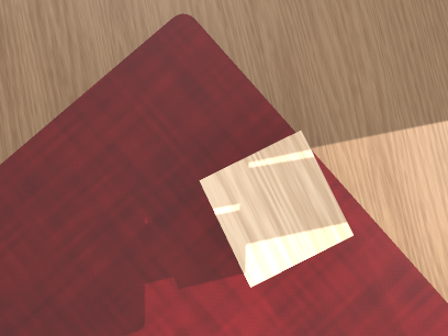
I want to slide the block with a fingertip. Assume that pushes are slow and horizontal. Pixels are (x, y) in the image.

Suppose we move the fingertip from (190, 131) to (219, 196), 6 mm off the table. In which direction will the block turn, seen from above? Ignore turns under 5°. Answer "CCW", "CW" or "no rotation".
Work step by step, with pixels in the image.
In the image, it goes mostly down.
The center of mass is at (276, 204).
The push's line passes left of the center of mass.
Pushing down, left of the center of mass, turns it counterclockwise.
Answer: CCW
